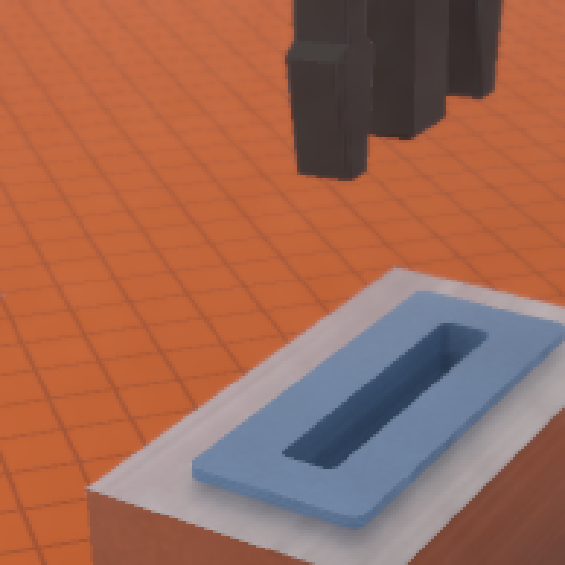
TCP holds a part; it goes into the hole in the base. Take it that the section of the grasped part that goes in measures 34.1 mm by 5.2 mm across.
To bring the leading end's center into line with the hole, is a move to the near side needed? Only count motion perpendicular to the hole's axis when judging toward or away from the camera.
No
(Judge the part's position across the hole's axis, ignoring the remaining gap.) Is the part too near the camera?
Yes
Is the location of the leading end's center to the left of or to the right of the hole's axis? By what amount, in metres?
0.0003 m left
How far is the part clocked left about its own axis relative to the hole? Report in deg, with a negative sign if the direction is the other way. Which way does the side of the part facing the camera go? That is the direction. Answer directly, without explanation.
-3
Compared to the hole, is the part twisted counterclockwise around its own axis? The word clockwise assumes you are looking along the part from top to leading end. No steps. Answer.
Yes
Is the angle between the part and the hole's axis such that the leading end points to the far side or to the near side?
Near side
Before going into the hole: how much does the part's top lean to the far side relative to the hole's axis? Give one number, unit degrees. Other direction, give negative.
3
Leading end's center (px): (402, 129)
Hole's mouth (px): (393, 389)
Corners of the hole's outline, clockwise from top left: (278, 454), (444, 321), (493, 333), (332, 471)
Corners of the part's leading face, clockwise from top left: (294, 173), (446, 85), (496, 90), (351, 181)
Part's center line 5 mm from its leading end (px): (403, 69)
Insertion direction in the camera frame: [-0.01, 0.79, 0.61]
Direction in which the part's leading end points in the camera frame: [0.03, 0.82, 0.57]
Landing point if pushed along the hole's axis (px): (388, 408)
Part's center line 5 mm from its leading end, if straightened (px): (405, 70)
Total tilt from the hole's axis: 4 degrees
